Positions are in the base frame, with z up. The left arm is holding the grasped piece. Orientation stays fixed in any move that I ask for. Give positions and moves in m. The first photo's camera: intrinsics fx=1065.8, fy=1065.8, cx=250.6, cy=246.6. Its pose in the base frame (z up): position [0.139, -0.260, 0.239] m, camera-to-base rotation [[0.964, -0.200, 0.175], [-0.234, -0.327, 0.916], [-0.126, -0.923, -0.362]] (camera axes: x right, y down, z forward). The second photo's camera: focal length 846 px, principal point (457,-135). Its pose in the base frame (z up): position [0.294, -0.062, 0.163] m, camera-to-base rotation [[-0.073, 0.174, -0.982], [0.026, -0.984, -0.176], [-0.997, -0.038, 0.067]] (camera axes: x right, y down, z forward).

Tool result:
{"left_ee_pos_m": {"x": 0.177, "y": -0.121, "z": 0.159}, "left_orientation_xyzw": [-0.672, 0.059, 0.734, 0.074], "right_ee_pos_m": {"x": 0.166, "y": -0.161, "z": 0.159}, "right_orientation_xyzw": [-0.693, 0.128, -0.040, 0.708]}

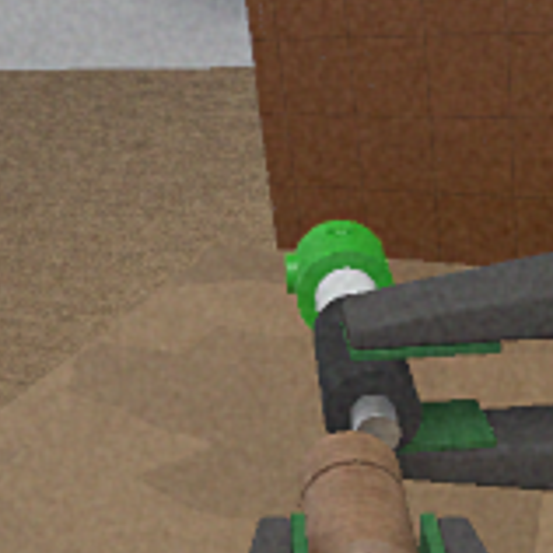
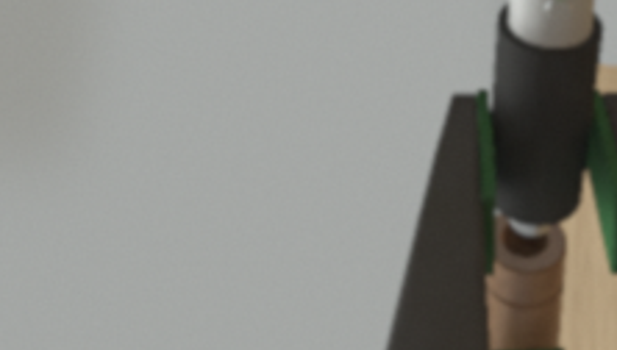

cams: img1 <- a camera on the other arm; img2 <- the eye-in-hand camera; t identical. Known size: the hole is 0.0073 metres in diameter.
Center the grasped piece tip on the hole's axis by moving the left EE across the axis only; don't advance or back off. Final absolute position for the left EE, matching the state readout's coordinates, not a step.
{"x": 0.172, "y": -0.120, "z": 0.160}

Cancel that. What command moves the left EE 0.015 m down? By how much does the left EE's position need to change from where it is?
{"x": 0.000, "y": 0.000, "z": -0.015}
